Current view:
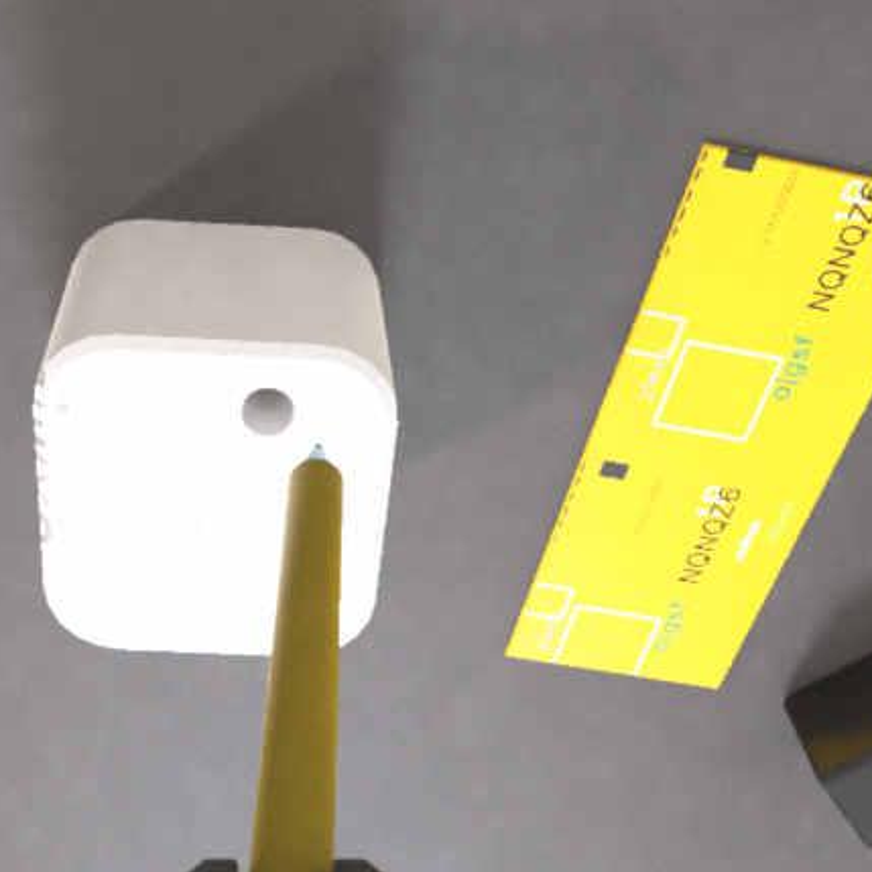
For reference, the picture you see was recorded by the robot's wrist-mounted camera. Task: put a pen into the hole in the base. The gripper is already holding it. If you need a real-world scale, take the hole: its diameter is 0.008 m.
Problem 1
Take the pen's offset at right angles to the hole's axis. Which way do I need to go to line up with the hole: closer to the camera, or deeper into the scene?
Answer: Closer to the camera.
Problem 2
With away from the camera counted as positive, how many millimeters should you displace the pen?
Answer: -0.8 mm
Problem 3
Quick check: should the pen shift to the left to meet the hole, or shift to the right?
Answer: It should shift to the left.
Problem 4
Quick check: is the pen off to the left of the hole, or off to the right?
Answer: It's off to the right.
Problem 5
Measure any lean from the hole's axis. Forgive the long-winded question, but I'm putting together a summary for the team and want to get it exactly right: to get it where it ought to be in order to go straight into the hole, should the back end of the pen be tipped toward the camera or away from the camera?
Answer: Away
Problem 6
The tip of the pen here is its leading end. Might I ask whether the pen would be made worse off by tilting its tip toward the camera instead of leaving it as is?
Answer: No
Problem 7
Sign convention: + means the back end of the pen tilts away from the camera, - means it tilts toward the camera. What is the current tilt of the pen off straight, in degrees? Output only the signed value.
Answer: -3
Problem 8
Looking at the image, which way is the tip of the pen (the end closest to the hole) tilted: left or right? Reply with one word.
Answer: right
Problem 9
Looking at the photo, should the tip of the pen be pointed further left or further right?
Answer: It should be pointed further left.
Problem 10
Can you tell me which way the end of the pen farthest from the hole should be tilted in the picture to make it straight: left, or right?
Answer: Right
